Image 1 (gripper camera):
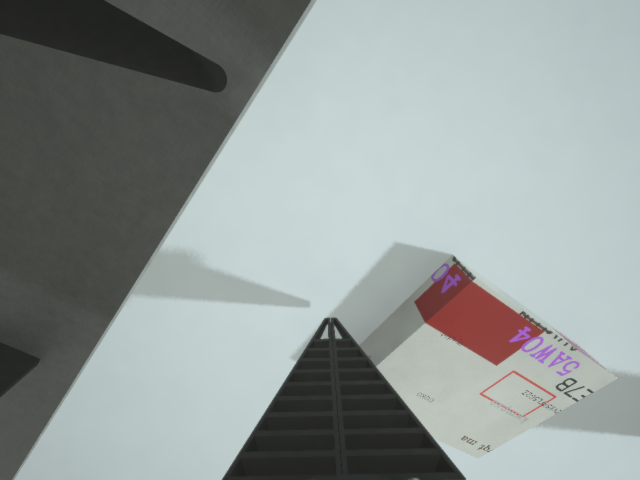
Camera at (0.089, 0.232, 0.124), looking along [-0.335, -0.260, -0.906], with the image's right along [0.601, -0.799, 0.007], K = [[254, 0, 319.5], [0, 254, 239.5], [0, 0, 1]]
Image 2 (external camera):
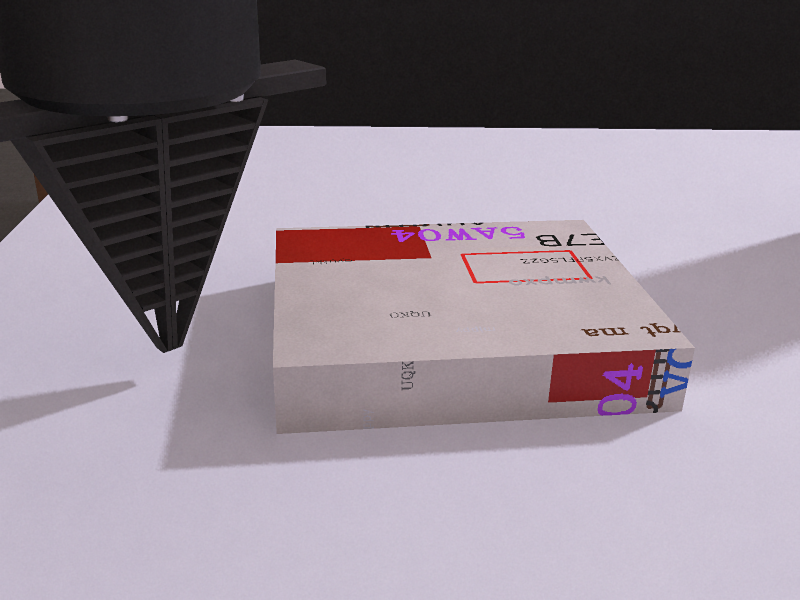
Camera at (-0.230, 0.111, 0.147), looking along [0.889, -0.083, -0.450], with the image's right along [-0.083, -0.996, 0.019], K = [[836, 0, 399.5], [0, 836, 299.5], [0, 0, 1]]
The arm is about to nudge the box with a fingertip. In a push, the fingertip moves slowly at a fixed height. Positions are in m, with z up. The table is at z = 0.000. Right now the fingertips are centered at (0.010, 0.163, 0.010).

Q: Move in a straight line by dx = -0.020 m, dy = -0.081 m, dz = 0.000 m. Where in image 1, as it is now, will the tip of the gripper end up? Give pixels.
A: (405, 392)

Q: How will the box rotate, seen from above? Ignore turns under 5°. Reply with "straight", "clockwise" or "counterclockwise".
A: counterclockwise

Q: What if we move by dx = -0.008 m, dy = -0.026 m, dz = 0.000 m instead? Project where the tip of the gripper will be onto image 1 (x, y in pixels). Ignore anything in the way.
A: (355, 347)
